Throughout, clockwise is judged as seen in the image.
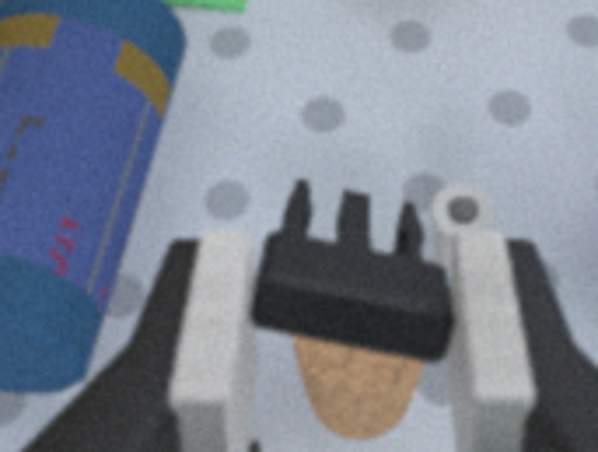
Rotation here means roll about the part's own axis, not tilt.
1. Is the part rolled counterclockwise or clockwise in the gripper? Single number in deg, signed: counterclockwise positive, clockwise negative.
-12
